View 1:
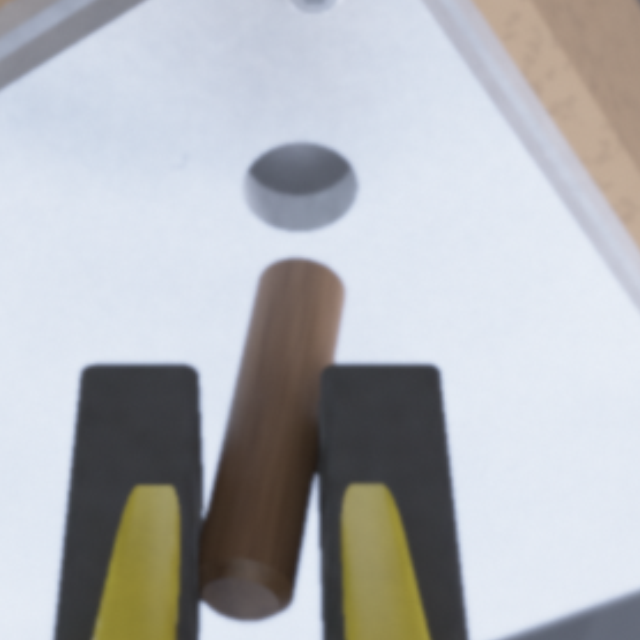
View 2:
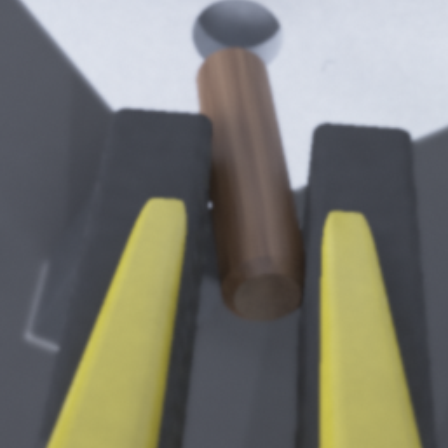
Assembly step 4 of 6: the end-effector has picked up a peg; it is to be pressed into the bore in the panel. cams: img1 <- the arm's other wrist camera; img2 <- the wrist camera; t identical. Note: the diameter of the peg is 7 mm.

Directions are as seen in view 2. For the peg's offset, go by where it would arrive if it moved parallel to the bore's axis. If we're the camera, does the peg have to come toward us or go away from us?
away from us
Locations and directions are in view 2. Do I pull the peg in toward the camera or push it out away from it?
Push it out away from the camera, 1.8 mm.
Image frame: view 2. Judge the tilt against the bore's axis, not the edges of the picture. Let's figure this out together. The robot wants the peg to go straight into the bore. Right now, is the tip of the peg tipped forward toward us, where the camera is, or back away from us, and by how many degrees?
Back away from us, 2 degrees.
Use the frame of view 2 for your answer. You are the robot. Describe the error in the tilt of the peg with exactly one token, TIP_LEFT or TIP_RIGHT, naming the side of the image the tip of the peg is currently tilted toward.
TIP_LEFT
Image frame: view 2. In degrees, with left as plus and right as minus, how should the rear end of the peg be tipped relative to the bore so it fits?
+9°
